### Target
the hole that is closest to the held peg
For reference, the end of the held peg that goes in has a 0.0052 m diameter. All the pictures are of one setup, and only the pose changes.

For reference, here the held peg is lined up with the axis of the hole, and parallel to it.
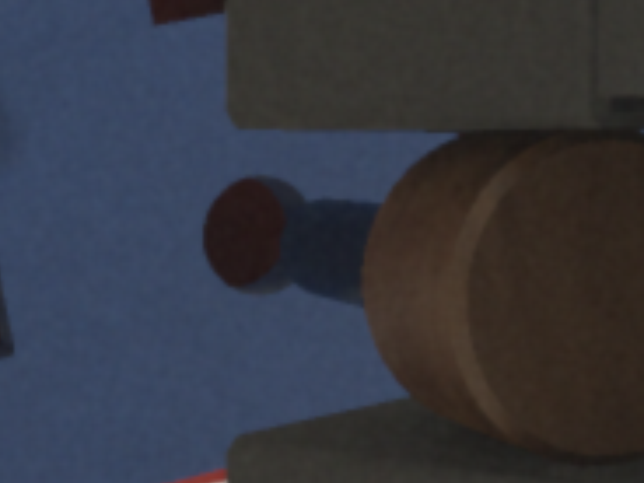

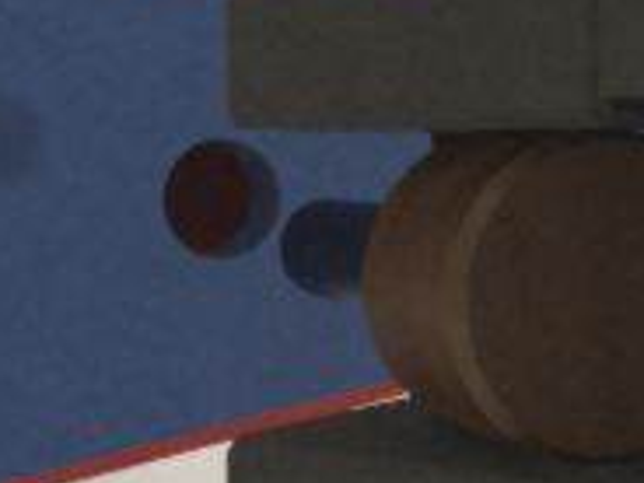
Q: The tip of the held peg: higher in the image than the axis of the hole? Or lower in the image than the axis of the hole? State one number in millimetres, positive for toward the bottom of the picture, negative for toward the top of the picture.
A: +1.8
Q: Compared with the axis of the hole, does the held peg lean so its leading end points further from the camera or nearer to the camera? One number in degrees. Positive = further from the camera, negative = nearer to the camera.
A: 0.0
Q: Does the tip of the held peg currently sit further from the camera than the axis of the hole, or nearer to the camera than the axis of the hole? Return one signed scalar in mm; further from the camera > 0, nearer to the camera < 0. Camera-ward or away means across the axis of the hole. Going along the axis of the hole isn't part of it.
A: +3.0
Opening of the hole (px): (221, 199)

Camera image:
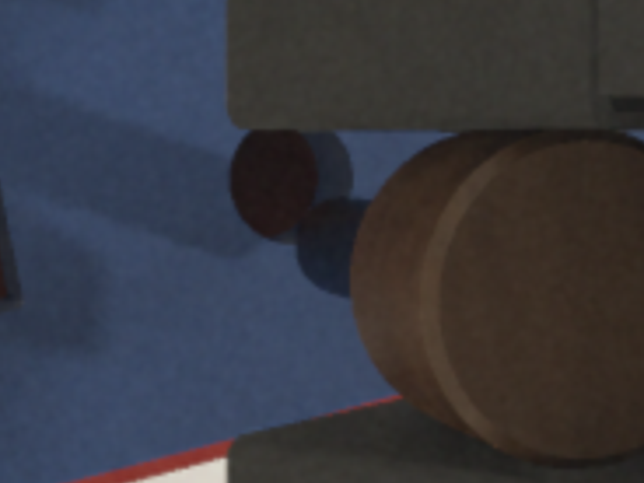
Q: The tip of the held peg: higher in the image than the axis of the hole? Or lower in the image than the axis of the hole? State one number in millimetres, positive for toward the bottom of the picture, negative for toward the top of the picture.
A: +3.2
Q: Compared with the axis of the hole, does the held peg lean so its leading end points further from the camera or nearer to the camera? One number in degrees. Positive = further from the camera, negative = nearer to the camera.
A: +3.6
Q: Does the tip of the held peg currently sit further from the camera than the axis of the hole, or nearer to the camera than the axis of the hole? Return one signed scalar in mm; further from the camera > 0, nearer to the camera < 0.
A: +2.1
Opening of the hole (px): (291, 178)

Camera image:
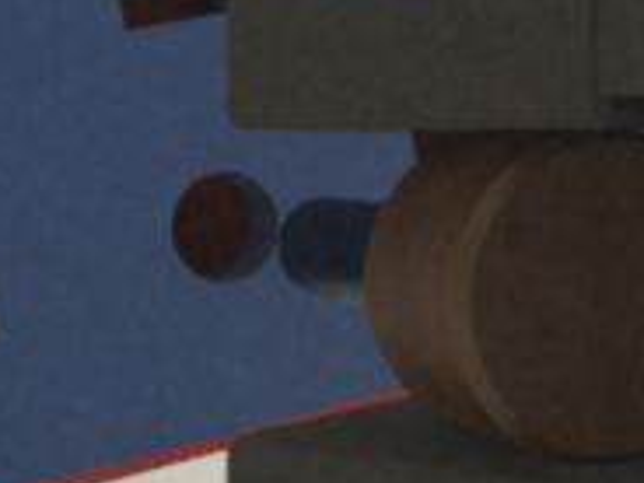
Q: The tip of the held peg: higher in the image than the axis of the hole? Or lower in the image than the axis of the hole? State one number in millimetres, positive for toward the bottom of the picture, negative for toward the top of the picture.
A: +0.1
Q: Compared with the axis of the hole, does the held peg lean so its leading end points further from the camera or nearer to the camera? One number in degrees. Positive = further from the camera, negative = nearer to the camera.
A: -0.3
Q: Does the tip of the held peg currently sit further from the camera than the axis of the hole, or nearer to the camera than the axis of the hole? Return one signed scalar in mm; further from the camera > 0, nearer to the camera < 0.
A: 0.0
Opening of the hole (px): (225, 227)

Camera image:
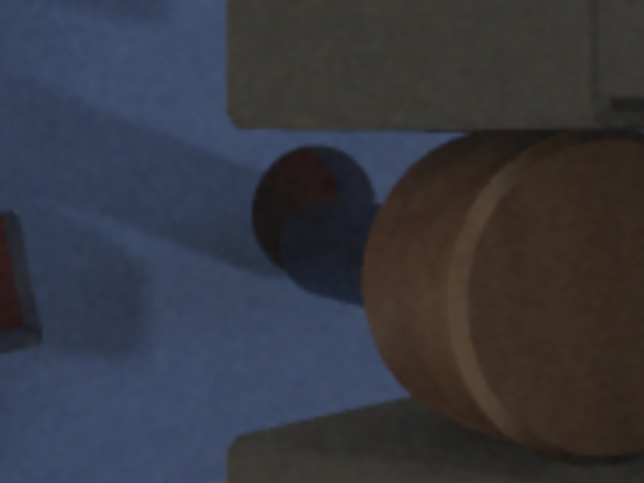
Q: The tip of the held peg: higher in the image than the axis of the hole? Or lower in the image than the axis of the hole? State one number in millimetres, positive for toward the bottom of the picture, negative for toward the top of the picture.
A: +1.7
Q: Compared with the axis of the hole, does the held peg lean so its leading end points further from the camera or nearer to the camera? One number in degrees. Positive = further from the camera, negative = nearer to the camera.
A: +1.2
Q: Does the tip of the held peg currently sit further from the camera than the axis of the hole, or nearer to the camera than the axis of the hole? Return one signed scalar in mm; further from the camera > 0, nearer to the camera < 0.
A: +0.6
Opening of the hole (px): (314, 211)

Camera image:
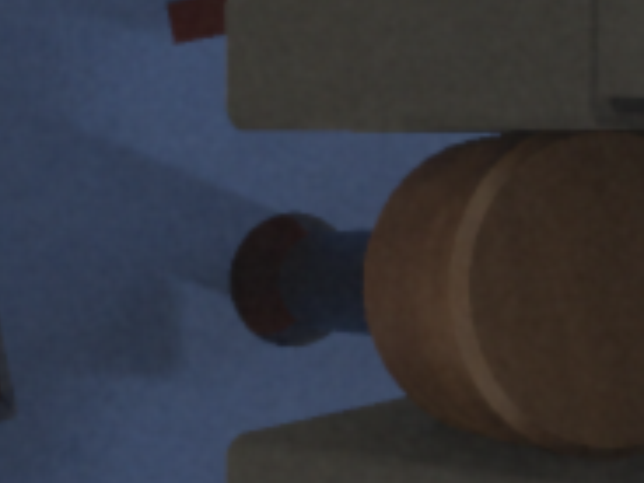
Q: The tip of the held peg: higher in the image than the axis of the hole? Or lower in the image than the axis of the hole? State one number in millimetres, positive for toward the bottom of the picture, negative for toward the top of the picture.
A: -0.3
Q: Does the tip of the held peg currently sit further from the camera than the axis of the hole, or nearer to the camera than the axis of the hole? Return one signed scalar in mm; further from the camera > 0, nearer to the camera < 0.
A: +1.4
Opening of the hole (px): (293, 279)

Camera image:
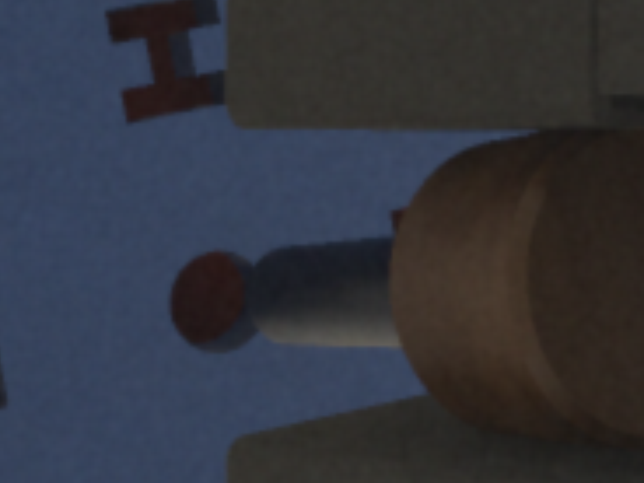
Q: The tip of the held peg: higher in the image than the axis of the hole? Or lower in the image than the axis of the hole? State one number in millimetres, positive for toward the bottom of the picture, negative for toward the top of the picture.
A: -1.6
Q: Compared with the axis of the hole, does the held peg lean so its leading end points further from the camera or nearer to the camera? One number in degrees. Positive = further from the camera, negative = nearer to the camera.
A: -6.0
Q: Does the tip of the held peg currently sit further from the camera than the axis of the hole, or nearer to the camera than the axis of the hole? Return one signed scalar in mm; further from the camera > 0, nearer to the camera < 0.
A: -4.8
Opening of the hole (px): (219, 302)

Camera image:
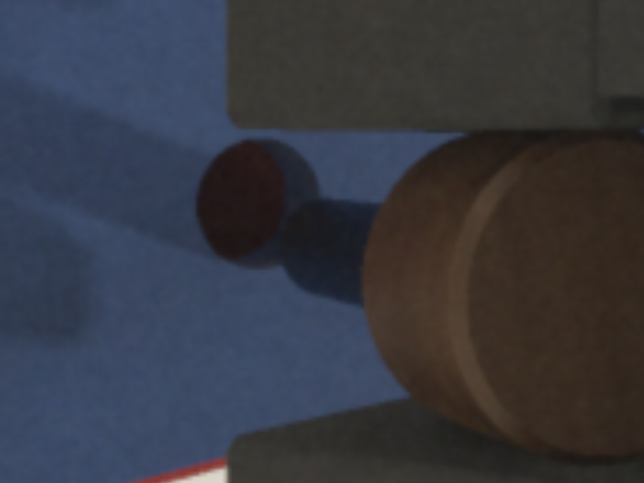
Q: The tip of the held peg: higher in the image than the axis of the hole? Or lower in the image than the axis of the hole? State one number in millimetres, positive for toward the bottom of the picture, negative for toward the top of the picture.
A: +1.5
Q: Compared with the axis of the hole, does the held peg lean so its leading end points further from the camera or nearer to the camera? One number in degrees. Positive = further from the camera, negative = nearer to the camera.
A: +1.5
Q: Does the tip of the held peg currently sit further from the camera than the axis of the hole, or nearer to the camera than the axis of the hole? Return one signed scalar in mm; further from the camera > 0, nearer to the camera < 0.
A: +3.1
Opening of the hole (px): (259, 203)
